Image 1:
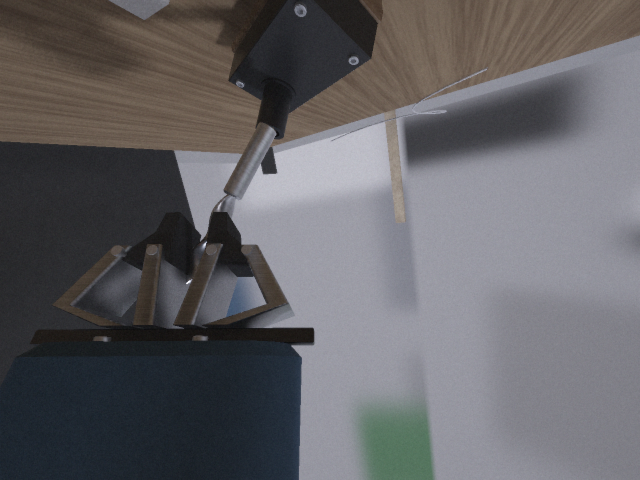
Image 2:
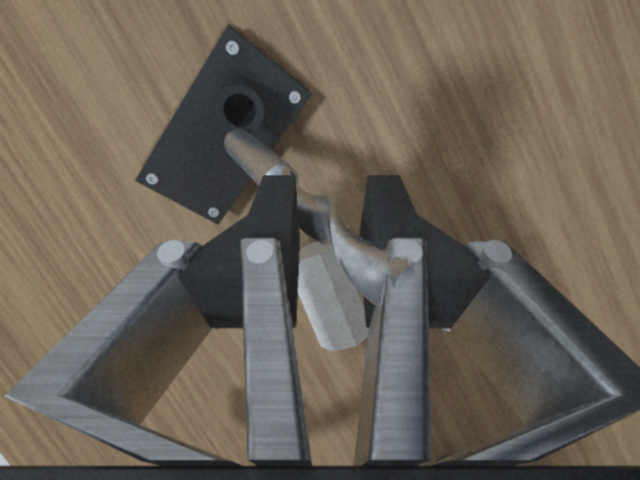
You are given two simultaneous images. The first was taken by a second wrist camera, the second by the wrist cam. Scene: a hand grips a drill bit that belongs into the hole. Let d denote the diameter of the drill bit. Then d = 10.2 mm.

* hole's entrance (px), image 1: [270, 132]
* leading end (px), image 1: [268, 127]
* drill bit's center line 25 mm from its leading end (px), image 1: [246, 168]
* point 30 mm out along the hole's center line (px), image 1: [259, 182]
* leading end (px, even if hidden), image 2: [237, 142]
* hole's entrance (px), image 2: [239, 110]
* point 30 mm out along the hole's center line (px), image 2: [241, 134]
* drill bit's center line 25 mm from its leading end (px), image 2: [261, 164]
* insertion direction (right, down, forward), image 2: [-0.20, -0.52, 0.83]
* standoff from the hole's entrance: 3 mm
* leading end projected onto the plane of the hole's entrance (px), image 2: [237, 140]
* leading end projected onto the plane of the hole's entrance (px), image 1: [269, 122]

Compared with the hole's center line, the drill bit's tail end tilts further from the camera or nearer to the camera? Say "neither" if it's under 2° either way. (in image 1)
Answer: further

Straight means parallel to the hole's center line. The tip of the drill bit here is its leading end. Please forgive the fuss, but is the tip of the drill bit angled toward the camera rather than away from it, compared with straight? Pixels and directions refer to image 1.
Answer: Yes

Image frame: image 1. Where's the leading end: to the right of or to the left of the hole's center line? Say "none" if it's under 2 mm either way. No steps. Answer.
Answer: none

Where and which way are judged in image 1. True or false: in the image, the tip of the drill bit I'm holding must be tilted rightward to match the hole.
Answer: False

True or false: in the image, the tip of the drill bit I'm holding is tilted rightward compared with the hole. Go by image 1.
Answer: True

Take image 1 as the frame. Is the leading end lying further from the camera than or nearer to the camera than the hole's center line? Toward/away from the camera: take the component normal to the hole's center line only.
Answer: nearer

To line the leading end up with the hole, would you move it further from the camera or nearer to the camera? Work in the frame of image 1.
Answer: further
